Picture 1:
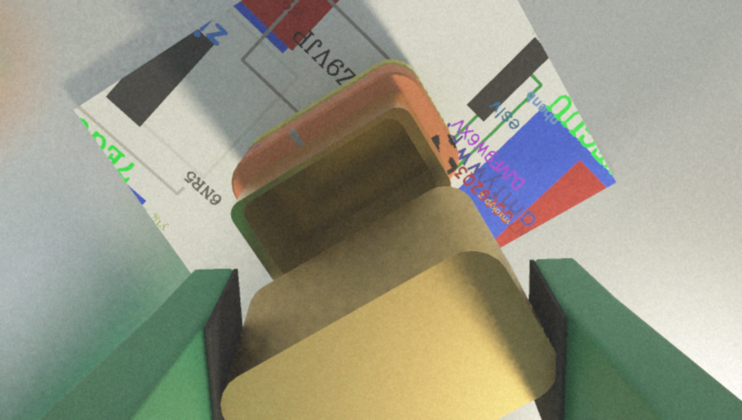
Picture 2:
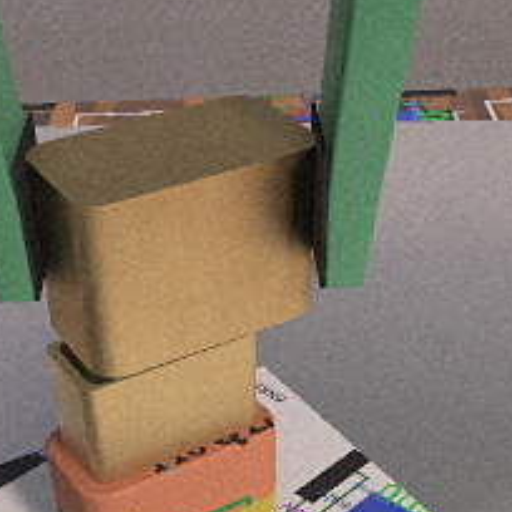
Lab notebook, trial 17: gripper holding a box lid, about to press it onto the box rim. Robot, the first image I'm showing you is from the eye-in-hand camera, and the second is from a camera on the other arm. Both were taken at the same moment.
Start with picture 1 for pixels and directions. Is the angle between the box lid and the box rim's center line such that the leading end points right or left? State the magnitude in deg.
Left, 1.4 deg
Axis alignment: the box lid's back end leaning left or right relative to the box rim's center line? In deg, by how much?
Right, 1.4 deg
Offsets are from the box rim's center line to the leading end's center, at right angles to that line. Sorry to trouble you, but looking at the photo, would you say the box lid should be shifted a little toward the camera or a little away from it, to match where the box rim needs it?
toward
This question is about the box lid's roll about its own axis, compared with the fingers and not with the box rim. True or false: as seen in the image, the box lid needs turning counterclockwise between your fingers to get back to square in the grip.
False
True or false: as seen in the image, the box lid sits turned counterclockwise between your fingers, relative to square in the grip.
True
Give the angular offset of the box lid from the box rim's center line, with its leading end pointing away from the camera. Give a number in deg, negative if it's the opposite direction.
-1.5
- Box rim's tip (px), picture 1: [340, 200]
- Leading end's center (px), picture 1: [381, 295]
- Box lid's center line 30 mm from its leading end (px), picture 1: [388, 381]
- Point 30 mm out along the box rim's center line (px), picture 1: [332, 251]
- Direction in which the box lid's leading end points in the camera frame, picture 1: [-0.02, -0.30, 0.95]
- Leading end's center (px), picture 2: [182, 313]
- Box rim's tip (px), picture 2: [151, 338]
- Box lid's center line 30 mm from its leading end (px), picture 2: [174, 156]
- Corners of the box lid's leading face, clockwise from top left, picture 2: [41, 316], [250, 250], [321, 309], [101, 386]
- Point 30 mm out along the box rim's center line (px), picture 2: [137, 198]
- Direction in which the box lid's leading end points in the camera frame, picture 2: [0.00, 0.72, 0.69]
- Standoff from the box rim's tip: 14.0 mm
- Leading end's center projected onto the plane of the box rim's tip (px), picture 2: [187, 376]
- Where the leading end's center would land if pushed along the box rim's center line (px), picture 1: [380, 268]
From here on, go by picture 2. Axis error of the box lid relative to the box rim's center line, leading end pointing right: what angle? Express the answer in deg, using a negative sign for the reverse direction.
-1.2
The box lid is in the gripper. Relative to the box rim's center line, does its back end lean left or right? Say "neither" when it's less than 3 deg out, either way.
neither
